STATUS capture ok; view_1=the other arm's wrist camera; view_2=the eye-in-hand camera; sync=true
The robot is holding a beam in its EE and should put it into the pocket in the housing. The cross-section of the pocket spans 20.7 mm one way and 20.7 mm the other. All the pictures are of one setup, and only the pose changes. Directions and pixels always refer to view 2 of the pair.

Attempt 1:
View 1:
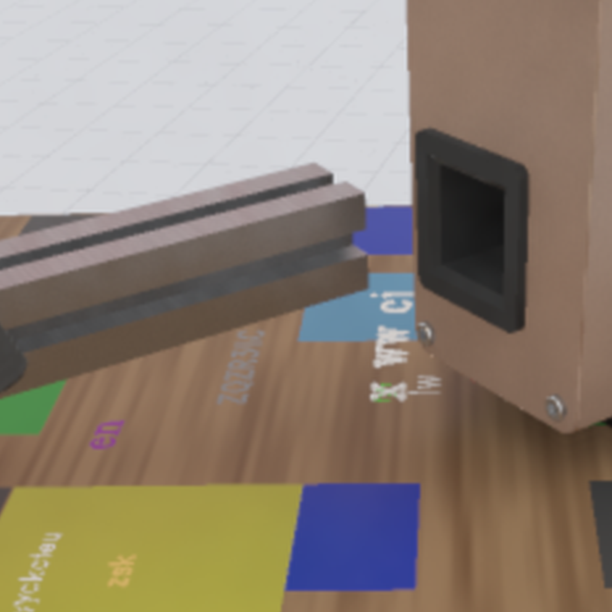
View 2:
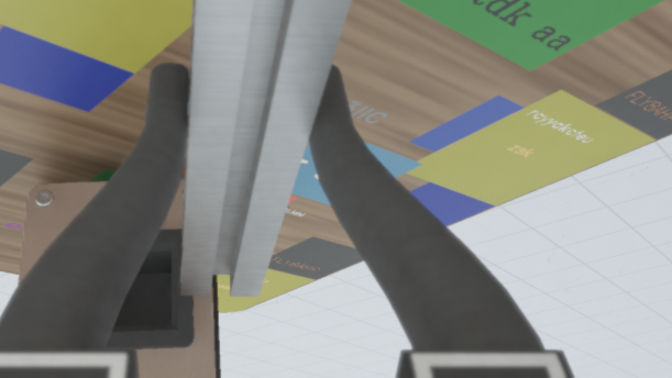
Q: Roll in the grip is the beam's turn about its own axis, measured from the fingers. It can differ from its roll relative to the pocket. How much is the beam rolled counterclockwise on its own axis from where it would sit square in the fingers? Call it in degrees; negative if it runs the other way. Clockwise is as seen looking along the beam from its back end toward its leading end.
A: 0.0

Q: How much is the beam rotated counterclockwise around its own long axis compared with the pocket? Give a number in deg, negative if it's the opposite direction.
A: -2.0

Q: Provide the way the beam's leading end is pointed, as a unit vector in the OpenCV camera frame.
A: [-0.05, 0.56, 0.83]

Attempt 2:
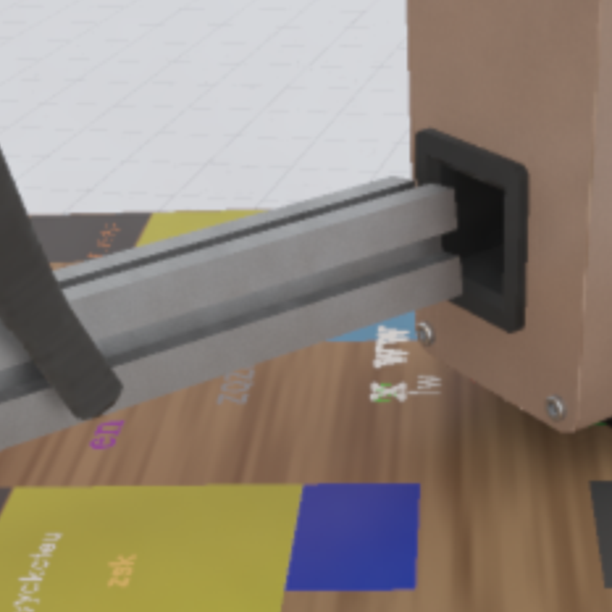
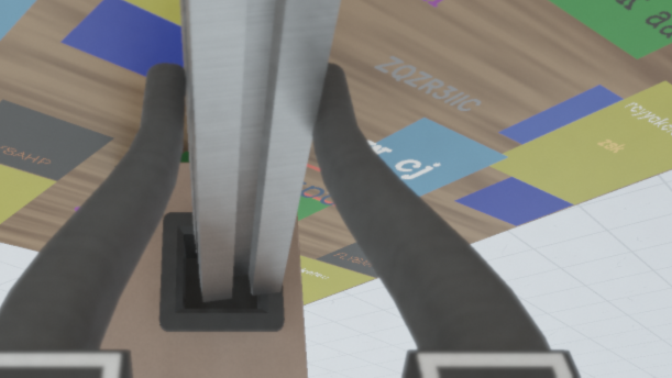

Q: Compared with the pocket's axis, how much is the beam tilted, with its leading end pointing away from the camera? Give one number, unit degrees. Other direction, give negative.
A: 0.1

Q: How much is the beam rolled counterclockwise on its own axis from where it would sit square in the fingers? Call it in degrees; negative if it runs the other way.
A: 7.6

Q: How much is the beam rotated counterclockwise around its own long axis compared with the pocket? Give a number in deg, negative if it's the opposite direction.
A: 7.6

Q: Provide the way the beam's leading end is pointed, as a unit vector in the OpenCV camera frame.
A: [0.00, 0.56, 0.83]

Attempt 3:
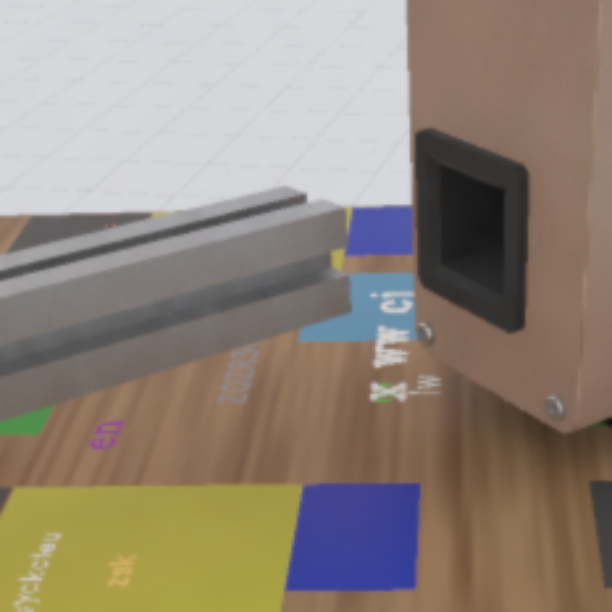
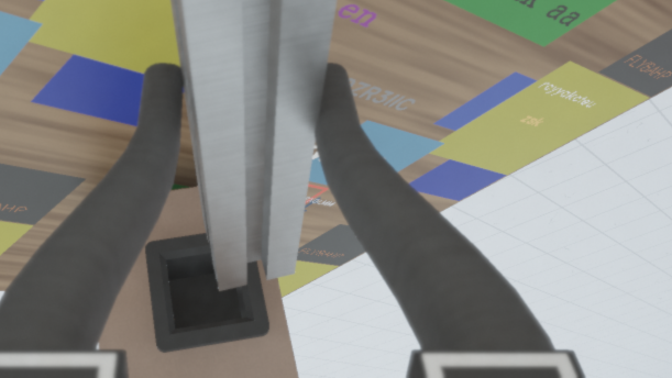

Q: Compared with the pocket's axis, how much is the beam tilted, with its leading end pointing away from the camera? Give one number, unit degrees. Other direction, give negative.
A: 2.9

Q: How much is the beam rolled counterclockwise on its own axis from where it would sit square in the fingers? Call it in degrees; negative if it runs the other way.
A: 12.4

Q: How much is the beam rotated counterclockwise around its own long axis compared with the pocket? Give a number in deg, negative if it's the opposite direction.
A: 3.1

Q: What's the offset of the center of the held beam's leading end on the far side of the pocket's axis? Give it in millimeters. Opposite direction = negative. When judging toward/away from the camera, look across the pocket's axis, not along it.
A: 2.2

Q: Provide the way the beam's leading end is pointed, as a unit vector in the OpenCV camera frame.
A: [0.04, 0.52, 0.85]

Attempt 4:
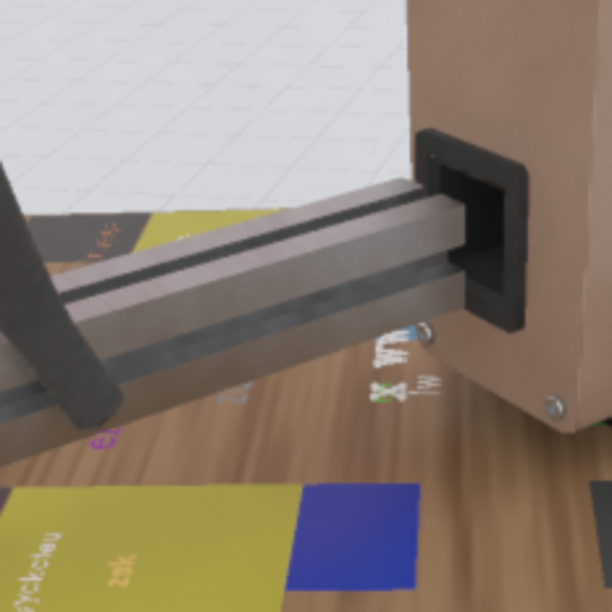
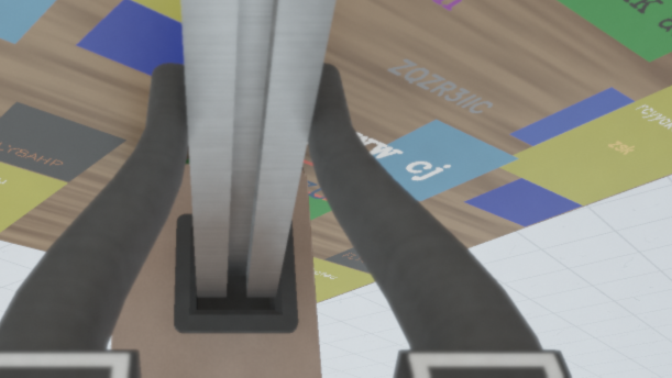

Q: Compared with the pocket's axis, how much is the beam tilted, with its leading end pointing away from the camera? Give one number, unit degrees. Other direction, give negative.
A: 0.0

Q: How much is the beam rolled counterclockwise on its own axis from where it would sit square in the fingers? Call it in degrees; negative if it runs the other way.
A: 0.0

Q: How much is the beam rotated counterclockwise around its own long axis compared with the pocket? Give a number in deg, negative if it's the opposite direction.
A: 0.0

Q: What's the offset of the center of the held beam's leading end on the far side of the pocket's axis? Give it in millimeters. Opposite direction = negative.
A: 0.0

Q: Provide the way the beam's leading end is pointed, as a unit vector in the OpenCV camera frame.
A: [0.00, 0.56, 0.83]

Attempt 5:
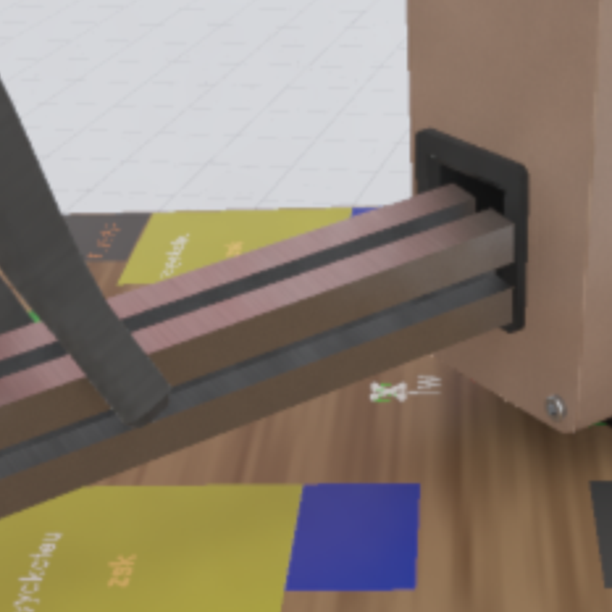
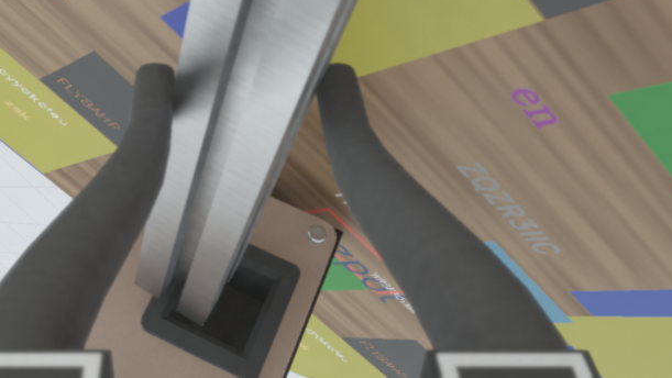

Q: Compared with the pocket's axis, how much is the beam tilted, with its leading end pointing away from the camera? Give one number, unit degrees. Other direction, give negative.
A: -2.6

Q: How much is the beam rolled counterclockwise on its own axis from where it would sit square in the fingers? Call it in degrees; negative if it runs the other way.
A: -29.6

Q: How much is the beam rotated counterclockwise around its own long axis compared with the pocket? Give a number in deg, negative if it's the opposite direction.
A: -5.1

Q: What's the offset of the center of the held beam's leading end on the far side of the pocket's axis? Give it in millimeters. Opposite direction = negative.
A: 3.0

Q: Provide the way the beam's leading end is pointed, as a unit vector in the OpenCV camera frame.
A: [-0.16, 0.60, 0.78]

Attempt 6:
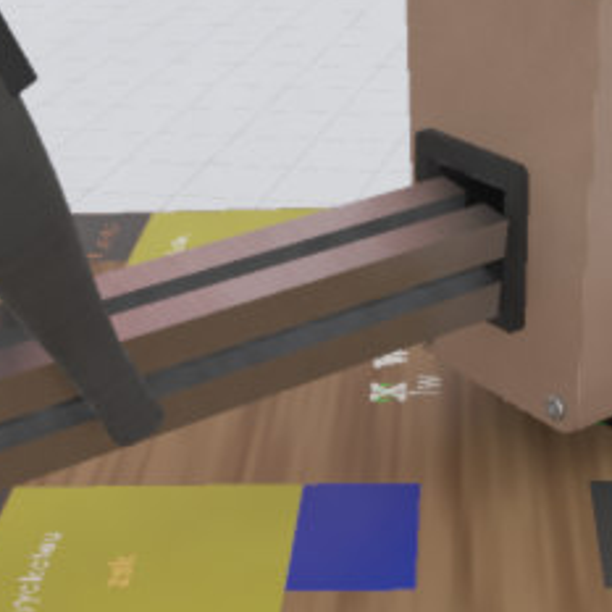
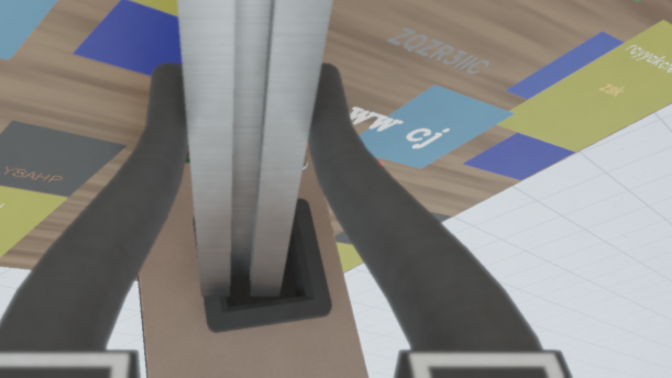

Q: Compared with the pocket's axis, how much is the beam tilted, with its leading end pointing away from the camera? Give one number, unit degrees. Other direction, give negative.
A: 0.0

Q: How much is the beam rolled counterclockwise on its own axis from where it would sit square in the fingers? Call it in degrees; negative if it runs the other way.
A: 0.0

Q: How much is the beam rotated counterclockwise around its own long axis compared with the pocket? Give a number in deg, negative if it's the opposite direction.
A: -8.1

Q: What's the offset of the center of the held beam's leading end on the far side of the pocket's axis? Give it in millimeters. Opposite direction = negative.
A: -0.9

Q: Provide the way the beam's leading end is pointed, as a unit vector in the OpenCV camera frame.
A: [0.01, 0.56, 0.83]
